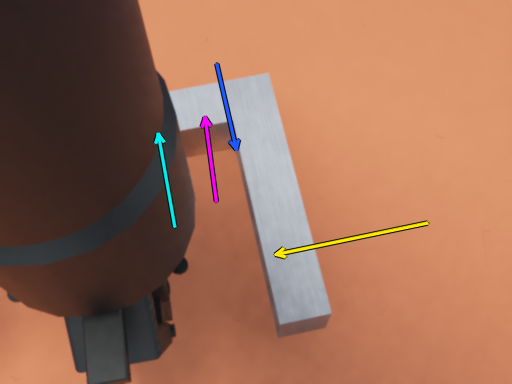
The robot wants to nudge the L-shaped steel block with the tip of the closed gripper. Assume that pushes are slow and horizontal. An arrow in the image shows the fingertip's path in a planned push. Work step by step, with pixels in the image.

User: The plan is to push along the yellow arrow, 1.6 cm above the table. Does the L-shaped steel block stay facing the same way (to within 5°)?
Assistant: Center of mass: [242, 177]
Path: [427, 223] to [276, 254]
Looking along the push, its line passes 3.8 cm left of the center of mass.
Pushing on the left turns it clockwise.
Answer: No.
